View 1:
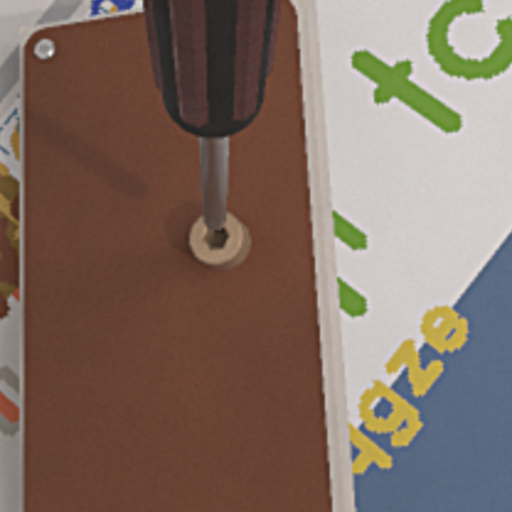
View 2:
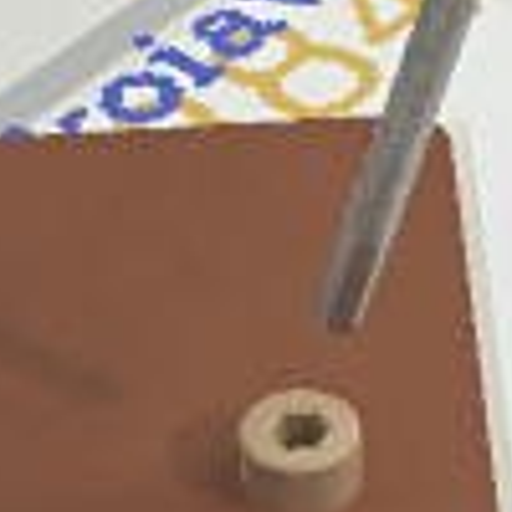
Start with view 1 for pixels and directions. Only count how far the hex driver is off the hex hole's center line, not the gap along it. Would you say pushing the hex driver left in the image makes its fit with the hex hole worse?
No

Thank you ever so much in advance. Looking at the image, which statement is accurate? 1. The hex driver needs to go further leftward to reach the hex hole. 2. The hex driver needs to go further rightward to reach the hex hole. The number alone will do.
1

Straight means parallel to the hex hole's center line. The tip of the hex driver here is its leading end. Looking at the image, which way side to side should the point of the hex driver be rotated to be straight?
Right

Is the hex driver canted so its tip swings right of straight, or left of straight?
Left

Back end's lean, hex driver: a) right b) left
a
